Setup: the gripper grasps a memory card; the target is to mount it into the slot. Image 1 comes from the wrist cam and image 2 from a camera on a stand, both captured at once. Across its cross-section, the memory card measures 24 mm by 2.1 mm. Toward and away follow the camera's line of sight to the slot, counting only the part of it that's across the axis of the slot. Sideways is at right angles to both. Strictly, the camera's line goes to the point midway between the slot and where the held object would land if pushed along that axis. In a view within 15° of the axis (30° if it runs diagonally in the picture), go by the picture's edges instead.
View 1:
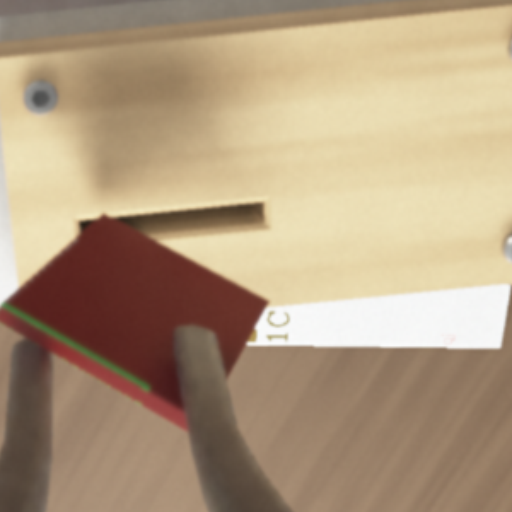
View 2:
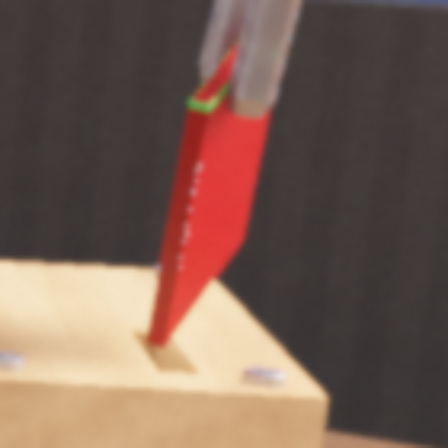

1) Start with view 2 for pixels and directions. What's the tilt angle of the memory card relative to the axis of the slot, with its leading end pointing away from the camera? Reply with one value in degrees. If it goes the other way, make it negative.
26
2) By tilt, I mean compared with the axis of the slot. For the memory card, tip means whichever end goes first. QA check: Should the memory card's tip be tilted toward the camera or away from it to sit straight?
The tip should be tilted 26° toward the camera.
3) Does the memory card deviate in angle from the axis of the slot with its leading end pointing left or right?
Left
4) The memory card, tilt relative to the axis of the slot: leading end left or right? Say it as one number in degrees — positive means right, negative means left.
-4
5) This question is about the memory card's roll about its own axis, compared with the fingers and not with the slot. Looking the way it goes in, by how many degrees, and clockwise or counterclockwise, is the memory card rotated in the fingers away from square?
It's rotated 27° clockwise away from square.
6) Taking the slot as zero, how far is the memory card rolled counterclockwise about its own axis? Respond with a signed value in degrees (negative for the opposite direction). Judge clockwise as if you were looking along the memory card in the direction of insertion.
-27
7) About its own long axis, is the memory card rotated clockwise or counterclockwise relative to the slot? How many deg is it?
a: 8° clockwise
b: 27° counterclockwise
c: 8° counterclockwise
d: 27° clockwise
d
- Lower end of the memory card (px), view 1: (182, 261)
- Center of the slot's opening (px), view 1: (172, 223)
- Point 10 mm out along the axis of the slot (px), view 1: (185, 248)
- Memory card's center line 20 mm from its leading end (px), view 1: (132, 323)
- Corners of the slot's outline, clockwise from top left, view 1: (78, 221), (265, 202), (266, 225), (80, 243)
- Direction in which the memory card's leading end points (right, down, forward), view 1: [0.42, -0.29, 0.86]
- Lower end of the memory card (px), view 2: (194, 291)
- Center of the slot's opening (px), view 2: (160, 348)
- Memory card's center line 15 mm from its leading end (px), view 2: (216, 182)
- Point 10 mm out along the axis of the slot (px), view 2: (169, 262)
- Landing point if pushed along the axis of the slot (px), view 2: (188, 349)
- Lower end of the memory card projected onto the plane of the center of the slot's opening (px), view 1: (173, 244)
